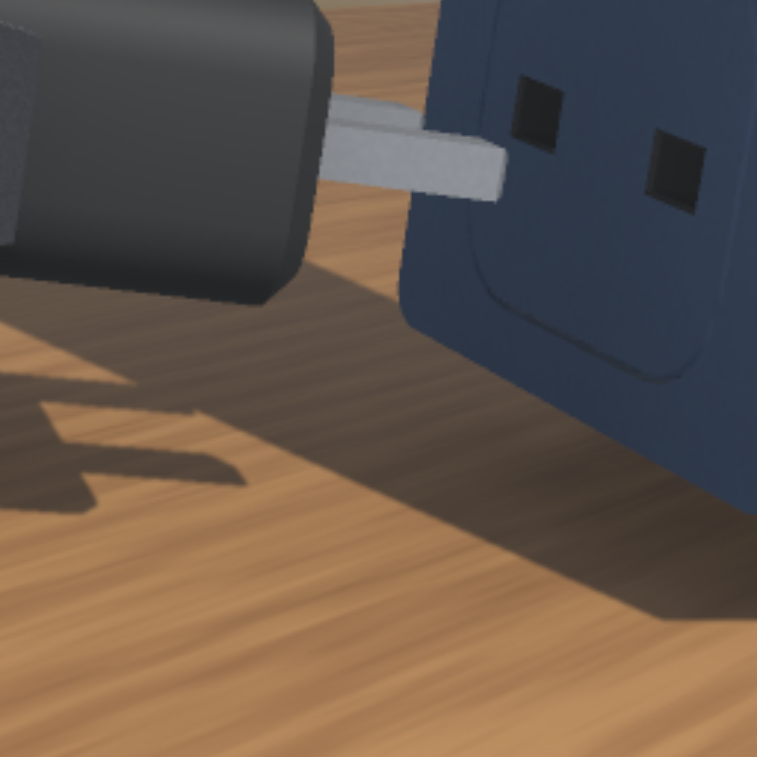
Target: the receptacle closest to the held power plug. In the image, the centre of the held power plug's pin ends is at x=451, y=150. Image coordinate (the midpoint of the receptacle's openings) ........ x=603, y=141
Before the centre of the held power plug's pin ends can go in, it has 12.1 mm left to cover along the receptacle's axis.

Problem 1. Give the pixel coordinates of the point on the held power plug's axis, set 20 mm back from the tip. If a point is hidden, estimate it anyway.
x=202, y=117
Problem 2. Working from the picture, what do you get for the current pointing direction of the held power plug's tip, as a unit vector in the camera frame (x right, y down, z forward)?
[0.94, 0.10, 0.34]
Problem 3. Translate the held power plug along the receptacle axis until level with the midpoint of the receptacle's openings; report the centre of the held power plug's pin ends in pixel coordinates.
x=584, y=160
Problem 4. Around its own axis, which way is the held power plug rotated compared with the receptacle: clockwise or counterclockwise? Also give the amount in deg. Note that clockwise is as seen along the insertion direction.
3° counterclockwise
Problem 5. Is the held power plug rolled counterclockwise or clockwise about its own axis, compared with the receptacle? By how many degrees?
3° counterclockwise
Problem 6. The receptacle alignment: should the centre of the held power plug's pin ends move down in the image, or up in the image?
up
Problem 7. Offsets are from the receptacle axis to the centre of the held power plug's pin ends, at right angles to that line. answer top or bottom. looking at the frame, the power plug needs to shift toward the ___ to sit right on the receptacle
top
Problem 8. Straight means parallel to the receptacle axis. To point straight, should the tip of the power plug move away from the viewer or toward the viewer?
away
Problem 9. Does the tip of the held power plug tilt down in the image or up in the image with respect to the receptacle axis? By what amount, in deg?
3° down
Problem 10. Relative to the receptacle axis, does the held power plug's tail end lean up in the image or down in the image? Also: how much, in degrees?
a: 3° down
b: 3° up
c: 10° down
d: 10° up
b
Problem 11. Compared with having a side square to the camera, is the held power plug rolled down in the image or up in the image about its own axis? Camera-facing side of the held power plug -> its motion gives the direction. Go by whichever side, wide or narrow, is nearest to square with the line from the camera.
down
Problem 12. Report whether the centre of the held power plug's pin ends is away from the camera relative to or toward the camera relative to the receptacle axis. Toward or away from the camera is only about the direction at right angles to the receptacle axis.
away
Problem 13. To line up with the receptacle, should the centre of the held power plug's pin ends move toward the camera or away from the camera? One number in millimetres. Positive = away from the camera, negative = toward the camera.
-2.7
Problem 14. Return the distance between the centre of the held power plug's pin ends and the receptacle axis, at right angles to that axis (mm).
3.1
